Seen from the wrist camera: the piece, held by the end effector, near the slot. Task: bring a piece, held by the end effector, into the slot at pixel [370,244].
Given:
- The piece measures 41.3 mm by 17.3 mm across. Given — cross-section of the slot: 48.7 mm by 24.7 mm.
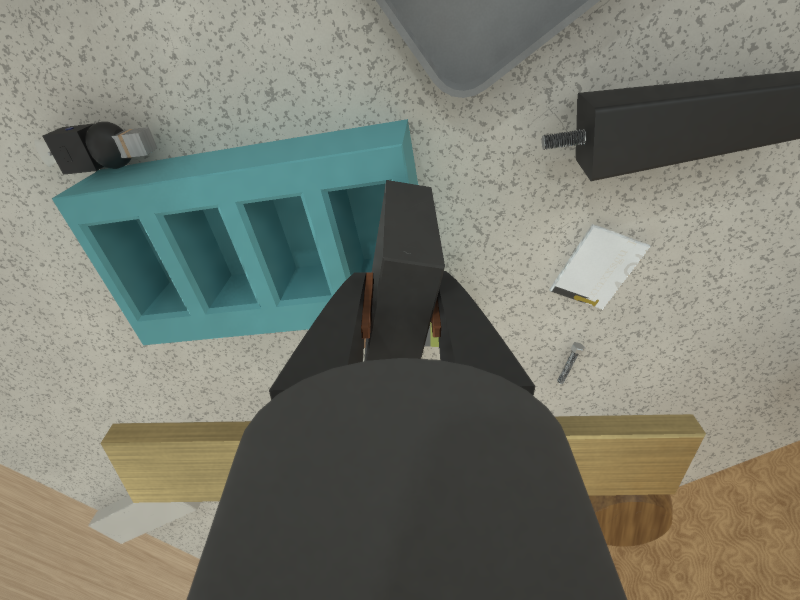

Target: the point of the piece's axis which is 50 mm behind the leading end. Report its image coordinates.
(400, 301)
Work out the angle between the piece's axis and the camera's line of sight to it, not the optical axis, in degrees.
26°
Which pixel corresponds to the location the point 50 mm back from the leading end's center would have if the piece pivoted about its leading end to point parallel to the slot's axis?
(388, 304)
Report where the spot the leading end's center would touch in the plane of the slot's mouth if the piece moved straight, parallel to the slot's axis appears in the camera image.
(400, 228)
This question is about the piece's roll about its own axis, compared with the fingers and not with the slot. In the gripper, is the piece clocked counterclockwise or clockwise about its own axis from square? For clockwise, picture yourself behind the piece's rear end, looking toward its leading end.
Clockwise
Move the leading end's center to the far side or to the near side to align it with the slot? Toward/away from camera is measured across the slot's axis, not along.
Far side
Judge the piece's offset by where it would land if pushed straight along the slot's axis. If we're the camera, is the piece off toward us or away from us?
toward us
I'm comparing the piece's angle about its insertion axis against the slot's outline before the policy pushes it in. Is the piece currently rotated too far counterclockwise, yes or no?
No.
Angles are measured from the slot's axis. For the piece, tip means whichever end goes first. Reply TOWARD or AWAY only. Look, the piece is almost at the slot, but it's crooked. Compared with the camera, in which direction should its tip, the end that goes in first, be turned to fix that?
TOWARD
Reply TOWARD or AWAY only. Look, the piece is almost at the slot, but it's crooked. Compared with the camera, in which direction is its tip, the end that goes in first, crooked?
AWAY
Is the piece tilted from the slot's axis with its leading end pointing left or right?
Left
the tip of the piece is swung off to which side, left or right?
left
